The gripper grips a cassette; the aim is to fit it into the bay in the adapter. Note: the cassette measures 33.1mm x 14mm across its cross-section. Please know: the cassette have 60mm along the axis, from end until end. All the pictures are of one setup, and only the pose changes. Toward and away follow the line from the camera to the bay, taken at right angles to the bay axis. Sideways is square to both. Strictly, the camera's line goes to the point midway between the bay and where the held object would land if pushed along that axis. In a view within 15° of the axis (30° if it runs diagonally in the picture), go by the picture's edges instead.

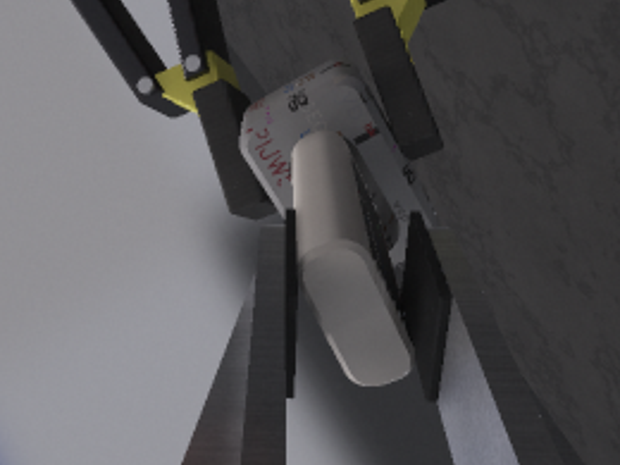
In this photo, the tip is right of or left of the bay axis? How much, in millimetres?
left, 1.6 mm
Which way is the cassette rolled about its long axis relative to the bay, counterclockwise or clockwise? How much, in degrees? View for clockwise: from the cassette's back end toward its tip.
clockwise, 5.2°

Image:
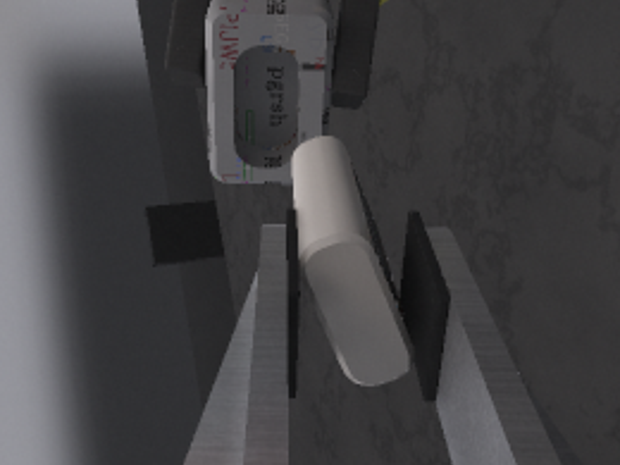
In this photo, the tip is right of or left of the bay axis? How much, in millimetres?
right, 17.6 mm
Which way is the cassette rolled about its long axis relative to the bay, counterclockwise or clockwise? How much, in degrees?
counterclockwise, 23.8°

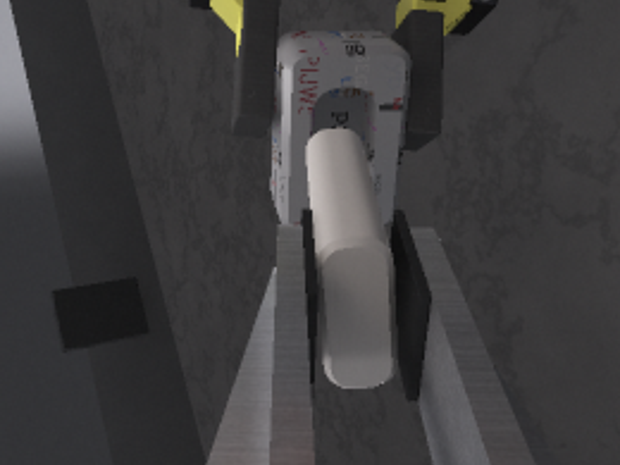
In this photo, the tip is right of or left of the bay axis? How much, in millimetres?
left, 5.7 mm
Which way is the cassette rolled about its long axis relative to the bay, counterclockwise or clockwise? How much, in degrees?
counterclockwise, 6.9°

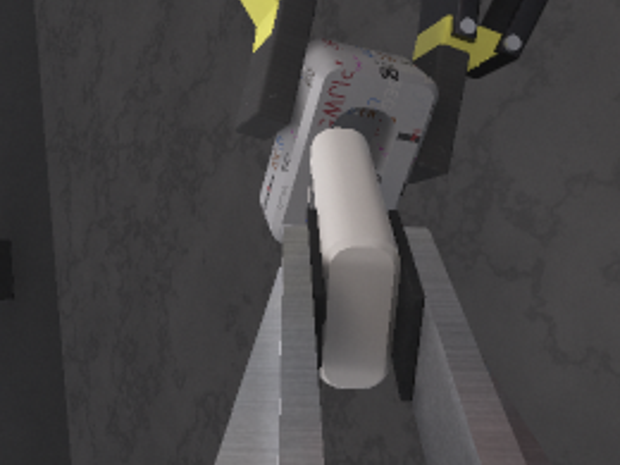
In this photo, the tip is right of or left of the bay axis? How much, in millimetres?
left, 6.9 mm
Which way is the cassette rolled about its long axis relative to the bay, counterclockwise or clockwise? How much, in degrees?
counterclockwise, 13.5°

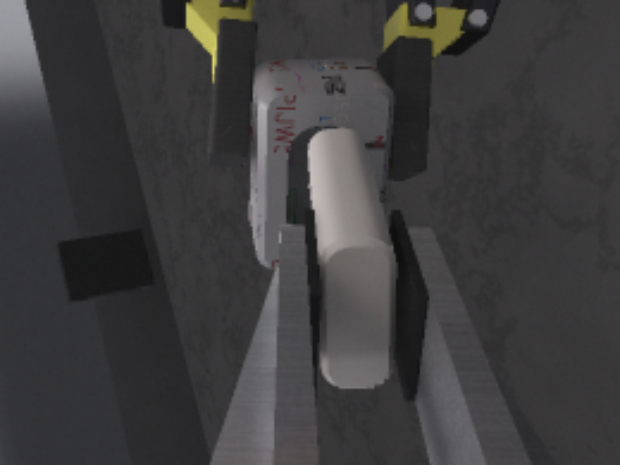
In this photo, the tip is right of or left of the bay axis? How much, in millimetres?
right, 4.1 mm
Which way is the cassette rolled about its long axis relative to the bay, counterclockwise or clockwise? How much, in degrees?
counterclockwise, 4.1°

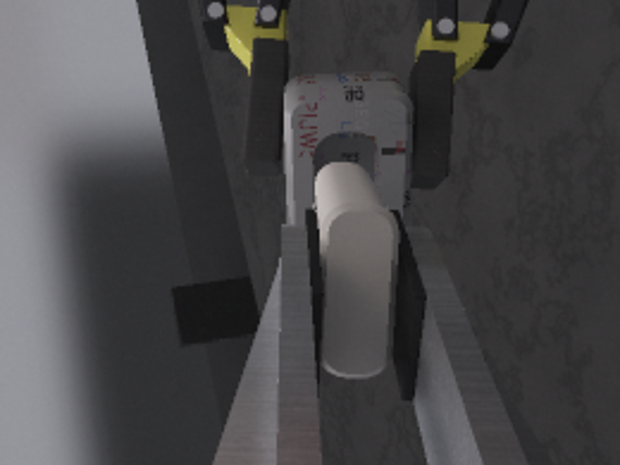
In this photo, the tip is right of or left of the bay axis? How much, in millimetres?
left, 2.8 mm
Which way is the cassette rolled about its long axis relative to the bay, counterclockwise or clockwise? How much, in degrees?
clockwise, 3.4°
